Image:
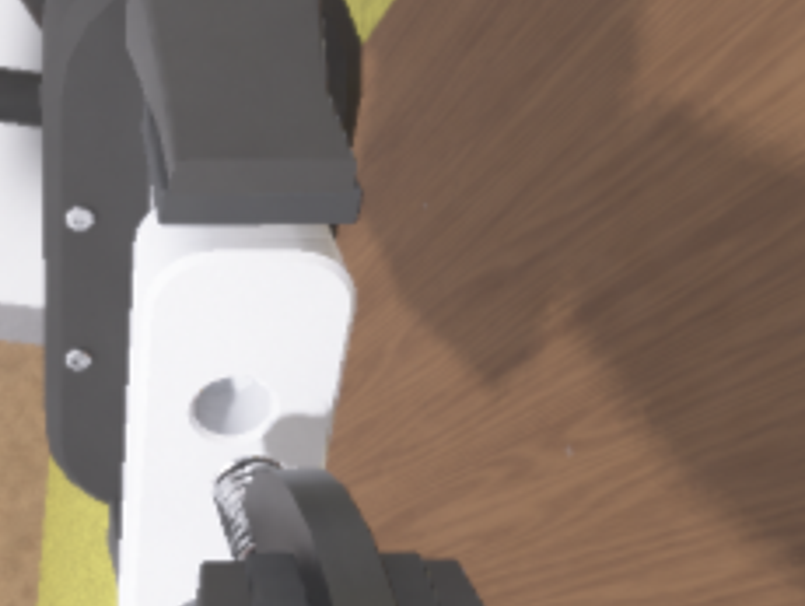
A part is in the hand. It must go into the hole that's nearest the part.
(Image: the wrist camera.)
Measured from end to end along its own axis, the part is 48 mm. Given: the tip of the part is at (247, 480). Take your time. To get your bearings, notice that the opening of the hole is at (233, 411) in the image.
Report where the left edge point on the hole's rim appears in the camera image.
(195, 418)

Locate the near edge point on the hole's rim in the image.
(227, 381)

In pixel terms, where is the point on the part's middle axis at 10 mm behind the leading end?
(268, 539)

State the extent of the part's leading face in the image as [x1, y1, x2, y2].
[211, 453, 284, 507]

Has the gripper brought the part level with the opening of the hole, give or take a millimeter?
No

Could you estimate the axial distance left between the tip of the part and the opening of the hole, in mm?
10 mm

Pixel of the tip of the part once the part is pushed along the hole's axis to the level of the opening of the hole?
(235, 427)

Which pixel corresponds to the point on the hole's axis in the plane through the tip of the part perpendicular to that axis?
(245, 464)

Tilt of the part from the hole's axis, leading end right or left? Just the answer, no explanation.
Left

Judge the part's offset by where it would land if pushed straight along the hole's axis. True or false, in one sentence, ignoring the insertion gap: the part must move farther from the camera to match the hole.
False, it must not move farther from the camera.

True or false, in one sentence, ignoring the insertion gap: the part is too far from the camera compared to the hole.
True, it is too far from the camera.
